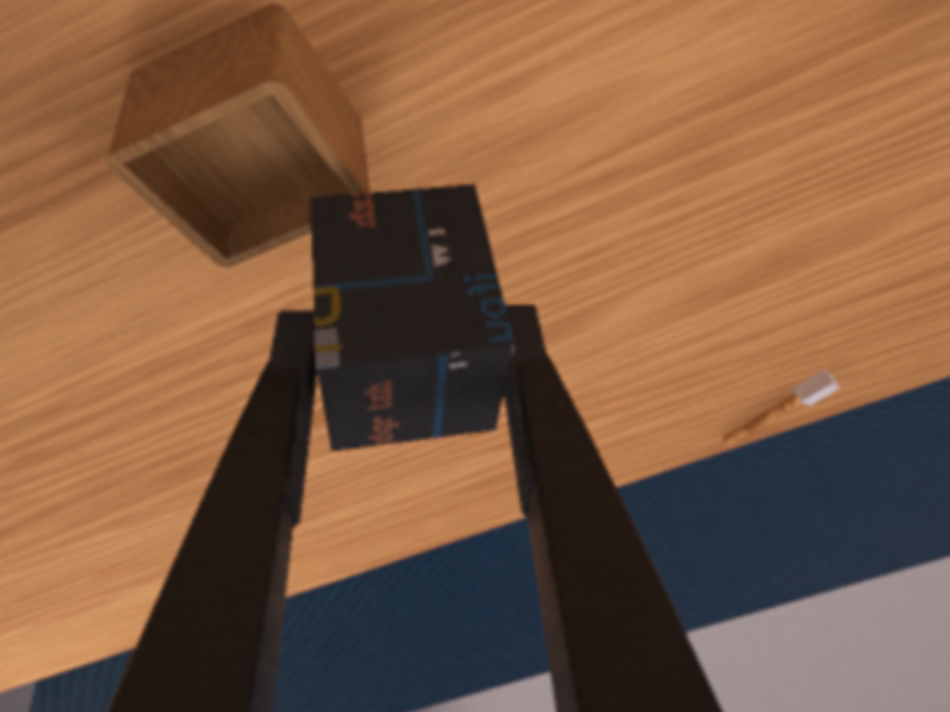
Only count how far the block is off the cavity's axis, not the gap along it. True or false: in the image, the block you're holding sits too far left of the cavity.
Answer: False

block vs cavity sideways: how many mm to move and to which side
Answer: 29 mm, left

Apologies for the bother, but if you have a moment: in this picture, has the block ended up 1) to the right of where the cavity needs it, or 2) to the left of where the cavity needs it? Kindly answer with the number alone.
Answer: 1

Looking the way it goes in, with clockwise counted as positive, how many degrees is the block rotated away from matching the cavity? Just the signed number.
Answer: +25.3

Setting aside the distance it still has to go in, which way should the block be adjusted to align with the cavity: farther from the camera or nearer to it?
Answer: Nearer

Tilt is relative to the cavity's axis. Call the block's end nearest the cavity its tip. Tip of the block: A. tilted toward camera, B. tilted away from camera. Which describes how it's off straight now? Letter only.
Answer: A

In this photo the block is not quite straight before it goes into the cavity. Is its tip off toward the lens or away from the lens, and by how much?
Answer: Toward the lens, 3.0°
